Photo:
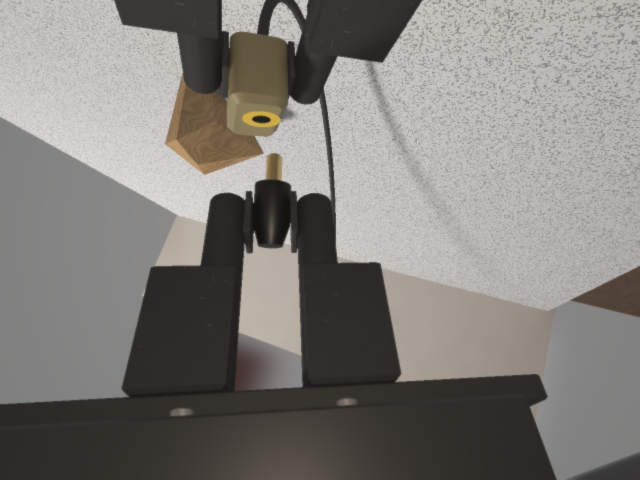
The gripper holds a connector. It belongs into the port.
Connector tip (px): (274, 155)
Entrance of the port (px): (261, 119)
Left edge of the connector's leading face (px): (268, 154)
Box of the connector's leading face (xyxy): [268, 152, 280, 157]
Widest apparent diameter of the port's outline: 19 px
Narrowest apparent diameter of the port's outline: 8 px
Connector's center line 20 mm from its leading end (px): (272, 211)
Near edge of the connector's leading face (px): (274, 153)
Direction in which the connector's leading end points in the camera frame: [0.01, -0.98, 0.21]
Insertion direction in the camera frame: [-0.02, -0.99, 0.11]
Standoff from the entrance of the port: 9 mm
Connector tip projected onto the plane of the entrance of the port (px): (274, 129)
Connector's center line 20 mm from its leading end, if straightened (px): (274, 212)
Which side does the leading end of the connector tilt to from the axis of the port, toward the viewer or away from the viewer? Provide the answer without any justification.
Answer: Away
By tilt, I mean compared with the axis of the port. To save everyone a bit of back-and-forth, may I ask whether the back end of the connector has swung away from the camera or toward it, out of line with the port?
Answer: Toward
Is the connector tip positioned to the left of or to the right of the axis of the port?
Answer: Right
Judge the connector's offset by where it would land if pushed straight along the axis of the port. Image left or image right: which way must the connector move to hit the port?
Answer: Image left
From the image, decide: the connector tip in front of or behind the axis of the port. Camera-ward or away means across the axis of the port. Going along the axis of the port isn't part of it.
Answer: Behind
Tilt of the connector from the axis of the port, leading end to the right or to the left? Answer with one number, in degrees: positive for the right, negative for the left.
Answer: +3
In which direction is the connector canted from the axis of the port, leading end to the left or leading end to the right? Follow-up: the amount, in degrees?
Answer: Right, 3 deg
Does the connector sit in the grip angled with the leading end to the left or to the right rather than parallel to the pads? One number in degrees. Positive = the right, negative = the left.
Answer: +3
